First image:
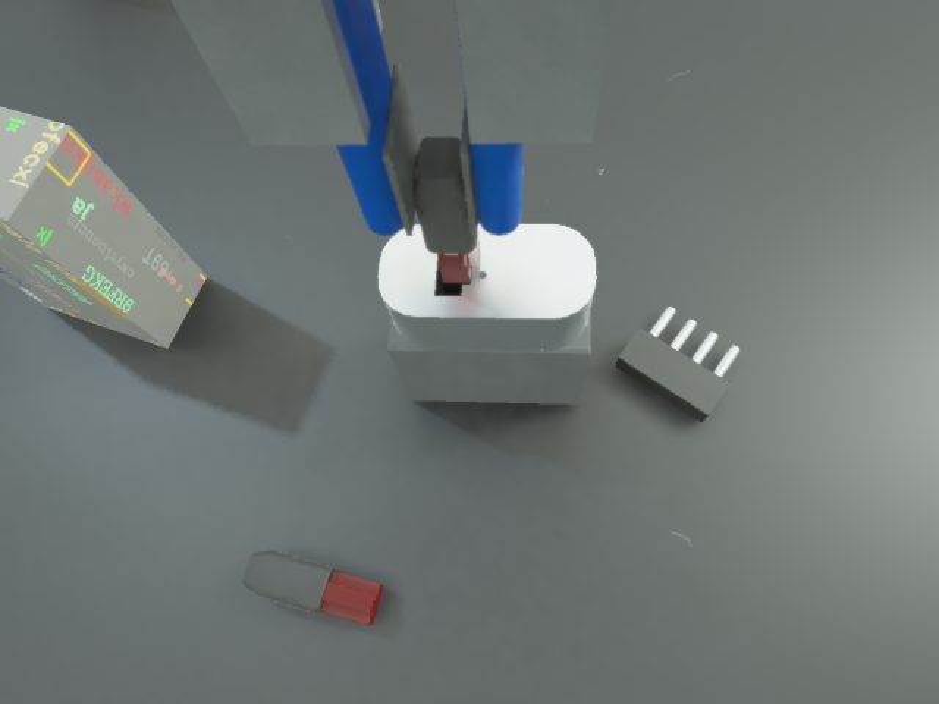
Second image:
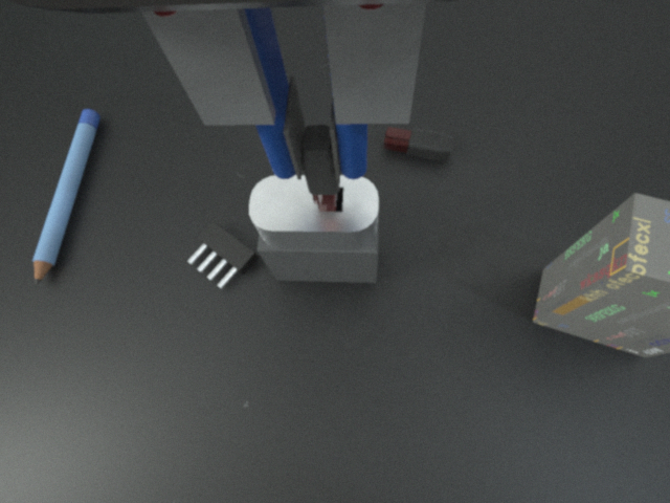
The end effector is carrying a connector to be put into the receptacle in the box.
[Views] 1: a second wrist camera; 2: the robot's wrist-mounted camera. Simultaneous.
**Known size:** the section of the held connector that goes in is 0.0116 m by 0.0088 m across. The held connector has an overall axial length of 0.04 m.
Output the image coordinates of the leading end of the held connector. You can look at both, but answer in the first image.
(458, 261)
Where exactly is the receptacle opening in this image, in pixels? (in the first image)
(449, 275)
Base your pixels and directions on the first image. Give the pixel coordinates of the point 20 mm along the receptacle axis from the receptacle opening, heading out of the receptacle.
(440, 232)
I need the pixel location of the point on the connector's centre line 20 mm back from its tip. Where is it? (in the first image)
(450, 216)
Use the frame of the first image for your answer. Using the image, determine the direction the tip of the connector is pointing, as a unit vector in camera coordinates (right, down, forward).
[0.07, 0.37, 0.93]
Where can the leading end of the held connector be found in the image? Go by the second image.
(328, 199)
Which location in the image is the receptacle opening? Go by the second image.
(335, 199)
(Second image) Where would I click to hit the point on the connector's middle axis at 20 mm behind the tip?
(323, 172)
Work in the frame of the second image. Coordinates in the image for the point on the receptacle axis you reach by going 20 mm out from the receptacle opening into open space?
(331, 173)
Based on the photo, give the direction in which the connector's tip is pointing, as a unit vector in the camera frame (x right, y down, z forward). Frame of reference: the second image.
[0.07, 0.37, 0.93]
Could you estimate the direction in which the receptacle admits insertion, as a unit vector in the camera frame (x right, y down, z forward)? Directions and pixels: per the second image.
[0.07, 0.37, 0.93]
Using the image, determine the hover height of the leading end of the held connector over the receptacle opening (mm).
3.4
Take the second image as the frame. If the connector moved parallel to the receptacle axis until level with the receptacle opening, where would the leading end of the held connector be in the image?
(329, 203)
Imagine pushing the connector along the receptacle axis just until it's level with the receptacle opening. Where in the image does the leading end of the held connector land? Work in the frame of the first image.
(459, 268)
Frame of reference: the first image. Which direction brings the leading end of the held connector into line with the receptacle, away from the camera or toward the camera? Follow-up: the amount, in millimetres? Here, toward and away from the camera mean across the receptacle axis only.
1.3 mm toward
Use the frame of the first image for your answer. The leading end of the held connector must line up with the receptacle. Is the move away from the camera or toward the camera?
toward
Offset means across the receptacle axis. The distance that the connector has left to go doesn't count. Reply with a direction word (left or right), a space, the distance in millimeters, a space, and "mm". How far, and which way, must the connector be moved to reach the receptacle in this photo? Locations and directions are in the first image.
left 2.8 mm
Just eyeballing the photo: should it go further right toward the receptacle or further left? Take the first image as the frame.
It should go further left.
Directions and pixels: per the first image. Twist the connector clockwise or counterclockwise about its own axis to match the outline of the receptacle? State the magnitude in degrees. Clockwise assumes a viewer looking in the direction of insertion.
0 degrees
